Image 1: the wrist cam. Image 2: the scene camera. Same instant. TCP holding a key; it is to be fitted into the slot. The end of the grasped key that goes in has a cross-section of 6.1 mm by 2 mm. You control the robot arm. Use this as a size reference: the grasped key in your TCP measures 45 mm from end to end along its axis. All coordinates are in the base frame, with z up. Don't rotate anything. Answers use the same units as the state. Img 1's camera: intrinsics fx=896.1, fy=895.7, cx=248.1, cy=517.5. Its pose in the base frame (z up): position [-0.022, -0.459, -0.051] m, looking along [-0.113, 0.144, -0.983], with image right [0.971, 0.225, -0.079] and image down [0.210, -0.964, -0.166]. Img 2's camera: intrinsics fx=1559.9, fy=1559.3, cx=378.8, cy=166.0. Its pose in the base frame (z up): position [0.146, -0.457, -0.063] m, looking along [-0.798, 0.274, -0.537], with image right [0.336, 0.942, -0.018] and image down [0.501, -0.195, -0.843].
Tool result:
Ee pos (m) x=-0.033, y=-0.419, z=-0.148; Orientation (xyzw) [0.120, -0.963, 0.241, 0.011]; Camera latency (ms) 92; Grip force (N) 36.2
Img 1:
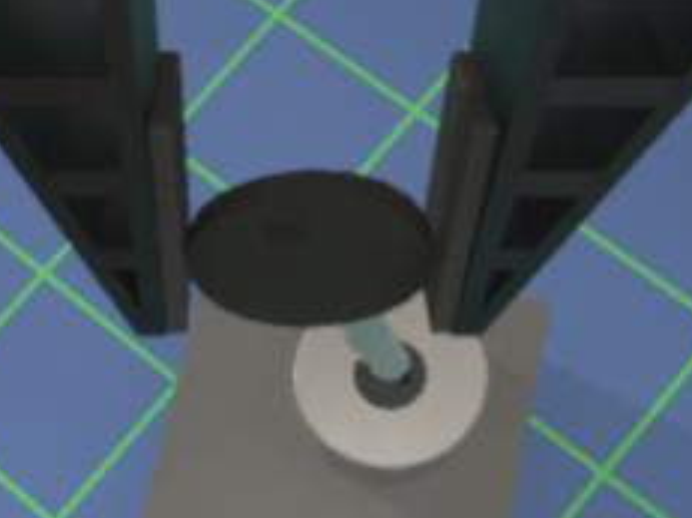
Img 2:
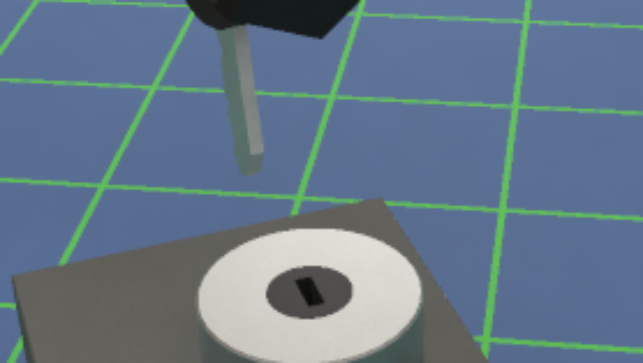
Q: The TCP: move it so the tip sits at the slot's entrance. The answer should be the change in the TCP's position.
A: x=0.000, y=0.007, z=-0.021
